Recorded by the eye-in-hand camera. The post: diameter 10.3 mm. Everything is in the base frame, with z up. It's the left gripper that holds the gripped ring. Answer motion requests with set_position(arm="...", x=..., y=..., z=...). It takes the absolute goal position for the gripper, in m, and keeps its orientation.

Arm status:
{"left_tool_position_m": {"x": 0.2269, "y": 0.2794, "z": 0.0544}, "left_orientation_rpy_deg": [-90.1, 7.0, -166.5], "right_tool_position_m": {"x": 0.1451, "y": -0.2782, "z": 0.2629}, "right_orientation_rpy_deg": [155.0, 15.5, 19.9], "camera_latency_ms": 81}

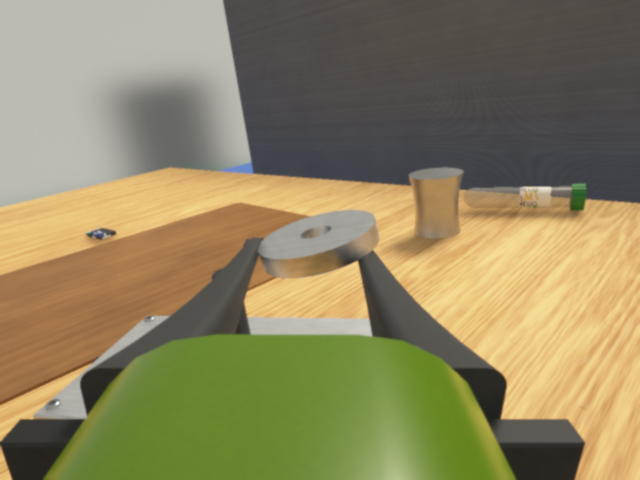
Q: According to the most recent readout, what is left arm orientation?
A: [-90.1, 7.0, -166.5]
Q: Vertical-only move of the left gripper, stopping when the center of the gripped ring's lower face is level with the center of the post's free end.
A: set_position(arm="left", x=0.2269, y=0.2794, z=0.0501)
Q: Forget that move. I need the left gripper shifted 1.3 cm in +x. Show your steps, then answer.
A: Now at {"x": 0.2269, "y": 0.2794, "z": 0.0544}
Move by {"x": 0.0130, "y": 0.0000, "z": 0.0000}
x: 0.2269 + 0.0130 = 0.2399
y: 0.2794 + 0.0000 = 0.2794
z: 0.0544 + 0.0000 = 0.0544
Final answer: set_position(arm="left", x=0.2399, y=0.2794, z=0.0544)
